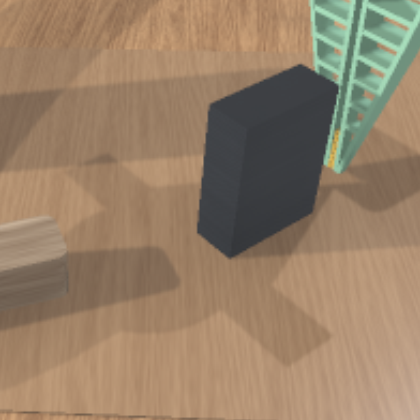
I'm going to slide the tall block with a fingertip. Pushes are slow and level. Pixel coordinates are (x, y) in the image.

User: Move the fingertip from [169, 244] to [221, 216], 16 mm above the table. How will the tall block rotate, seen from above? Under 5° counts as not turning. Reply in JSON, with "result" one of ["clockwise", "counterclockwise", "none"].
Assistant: {"result": "none"}
